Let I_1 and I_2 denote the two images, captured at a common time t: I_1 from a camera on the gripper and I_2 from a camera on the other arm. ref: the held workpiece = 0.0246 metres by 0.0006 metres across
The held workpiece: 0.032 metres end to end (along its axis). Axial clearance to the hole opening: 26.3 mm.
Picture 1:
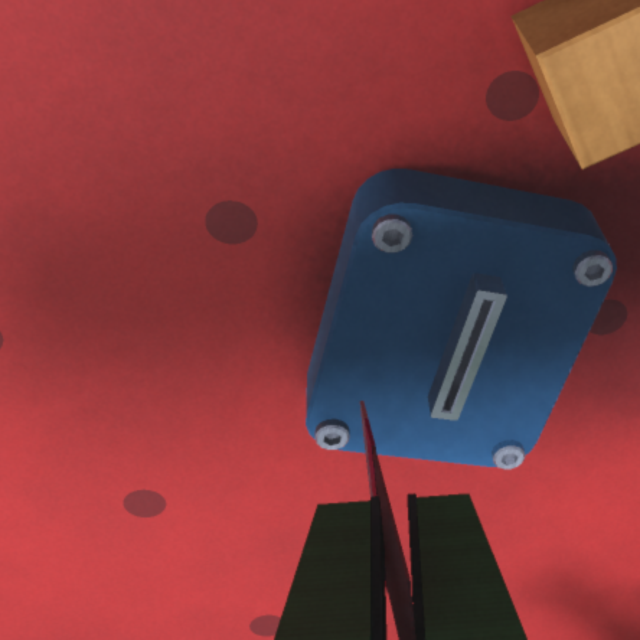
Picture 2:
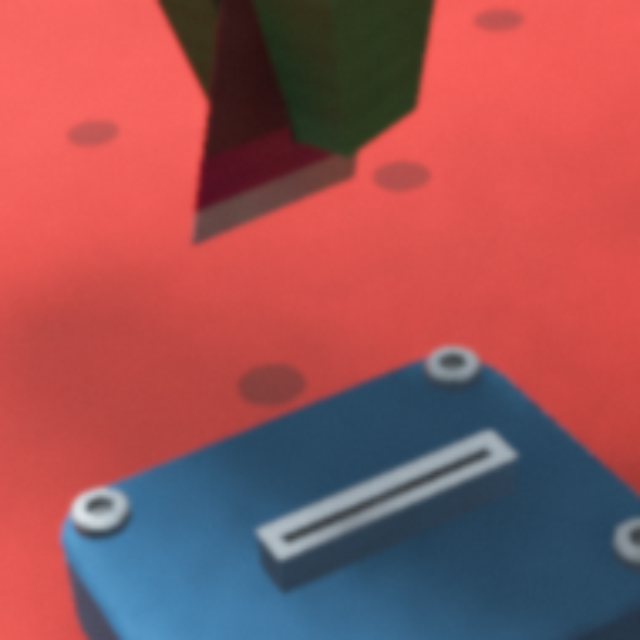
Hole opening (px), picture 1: (467, 359)
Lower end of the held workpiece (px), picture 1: (369, 473)
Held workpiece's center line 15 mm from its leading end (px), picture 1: (388, 550)
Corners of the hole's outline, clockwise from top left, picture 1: (485, 300), (493, 302), (450, 412), (442, 411)
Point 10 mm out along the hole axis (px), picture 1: (476, 400)
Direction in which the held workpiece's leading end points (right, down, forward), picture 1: [-0.22, -0.35, 0.91]
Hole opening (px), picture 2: (388, 492)
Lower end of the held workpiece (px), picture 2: (275, 209)
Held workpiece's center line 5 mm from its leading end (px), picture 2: (282, 167)
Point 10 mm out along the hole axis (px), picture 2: (385, 419)
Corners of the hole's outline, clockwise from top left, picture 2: (279, 533), (485, 445), (493, 452), (286, 542)
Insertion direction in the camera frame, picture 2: [0.10, 0.80, 0.60]
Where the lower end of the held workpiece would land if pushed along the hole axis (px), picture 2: (292, 404)
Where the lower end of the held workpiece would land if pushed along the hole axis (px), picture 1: (361, 350)

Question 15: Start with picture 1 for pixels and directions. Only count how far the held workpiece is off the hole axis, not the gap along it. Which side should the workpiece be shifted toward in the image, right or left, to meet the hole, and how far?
Right, 17.7 mm

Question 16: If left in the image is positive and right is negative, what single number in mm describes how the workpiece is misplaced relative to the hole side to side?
+17.7 mm

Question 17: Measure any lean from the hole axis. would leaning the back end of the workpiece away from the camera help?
yes

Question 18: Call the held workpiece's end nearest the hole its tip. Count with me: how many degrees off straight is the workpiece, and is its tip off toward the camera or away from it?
9 degrees, away from the camera.

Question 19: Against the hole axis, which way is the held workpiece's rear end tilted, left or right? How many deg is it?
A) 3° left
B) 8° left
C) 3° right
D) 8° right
D

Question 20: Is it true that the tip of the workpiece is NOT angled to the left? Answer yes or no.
no

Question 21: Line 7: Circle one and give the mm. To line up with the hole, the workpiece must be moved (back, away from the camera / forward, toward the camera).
Back, away from the camera, 5.6 mm

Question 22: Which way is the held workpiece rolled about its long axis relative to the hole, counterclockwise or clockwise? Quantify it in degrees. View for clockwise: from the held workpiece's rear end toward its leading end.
18° counterclockwise

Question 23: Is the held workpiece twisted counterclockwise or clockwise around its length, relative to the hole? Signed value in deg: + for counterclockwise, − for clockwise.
18

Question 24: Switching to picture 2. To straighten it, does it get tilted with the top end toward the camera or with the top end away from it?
Top toward

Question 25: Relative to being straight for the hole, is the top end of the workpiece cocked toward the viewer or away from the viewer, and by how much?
Away from the viewer, 2°
